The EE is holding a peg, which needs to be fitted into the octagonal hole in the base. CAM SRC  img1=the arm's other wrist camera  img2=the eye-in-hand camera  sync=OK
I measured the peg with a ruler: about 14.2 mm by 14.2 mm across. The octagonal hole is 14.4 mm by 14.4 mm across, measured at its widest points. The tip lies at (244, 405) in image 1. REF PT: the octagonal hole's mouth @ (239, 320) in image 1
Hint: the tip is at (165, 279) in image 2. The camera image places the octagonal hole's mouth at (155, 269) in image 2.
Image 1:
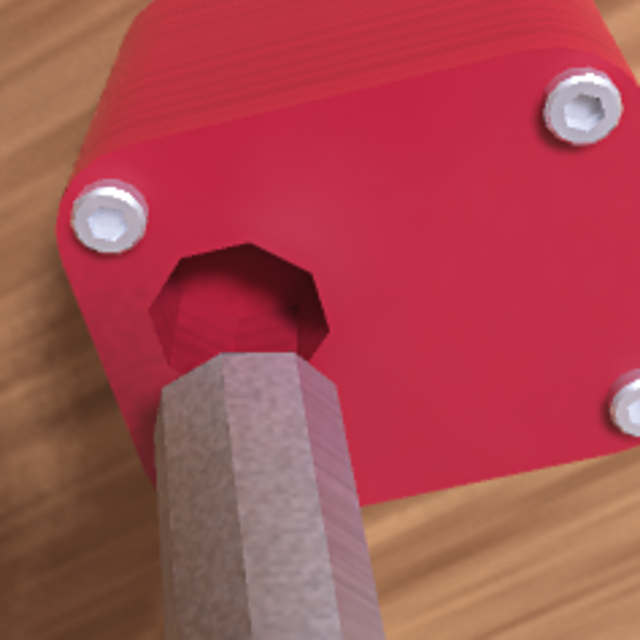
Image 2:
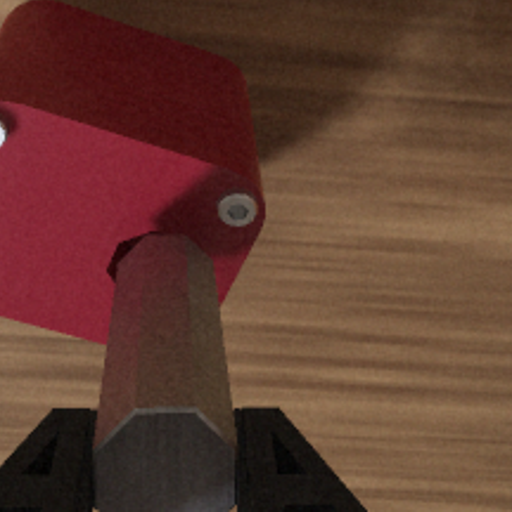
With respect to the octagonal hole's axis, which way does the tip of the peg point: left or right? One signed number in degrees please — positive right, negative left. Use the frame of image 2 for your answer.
-1
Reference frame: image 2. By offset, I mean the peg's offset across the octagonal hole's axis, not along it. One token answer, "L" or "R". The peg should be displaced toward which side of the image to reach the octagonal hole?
L
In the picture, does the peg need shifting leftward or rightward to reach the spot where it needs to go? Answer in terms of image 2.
It needs shifting leftward.
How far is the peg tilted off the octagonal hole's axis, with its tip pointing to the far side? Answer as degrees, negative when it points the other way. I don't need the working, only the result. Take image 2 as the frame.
+18
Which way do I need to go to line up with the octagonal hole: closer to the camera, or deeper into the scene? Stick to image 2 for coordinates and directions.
Deeper into the scene.
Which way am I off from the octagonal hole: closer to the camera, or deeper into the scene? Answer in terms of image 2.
Closer to the camera.
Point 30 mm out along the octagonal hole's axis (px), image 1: (208, 613)
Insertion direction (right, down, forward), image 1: [-0.01, -0.36, 0.93]
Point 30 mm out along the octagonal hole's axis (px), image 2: (146, 463)
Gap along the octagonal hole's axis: 6 mm
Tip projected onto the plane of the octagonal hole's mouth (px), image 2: (166, 250)
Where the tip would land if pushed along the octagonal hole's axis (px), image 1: (248, 361)
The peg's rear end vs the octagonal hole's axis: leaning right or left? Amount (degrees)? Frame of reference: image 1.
Right, 11°
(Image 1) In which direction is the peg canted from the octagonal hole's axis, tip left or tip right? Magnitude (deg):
Left, 11°
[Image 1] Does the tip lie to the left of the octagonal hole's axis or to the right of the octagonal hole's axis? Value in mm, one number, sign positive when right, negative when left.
+1
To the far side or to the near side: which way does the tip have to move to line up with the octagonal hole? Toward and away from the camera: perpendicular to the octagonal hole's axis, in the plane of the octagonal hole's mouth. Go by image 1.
Near side
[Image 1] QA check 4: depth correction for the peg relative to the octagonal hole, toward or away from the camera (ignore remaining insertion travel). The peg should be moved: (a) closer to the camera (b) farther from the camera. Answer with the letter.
a
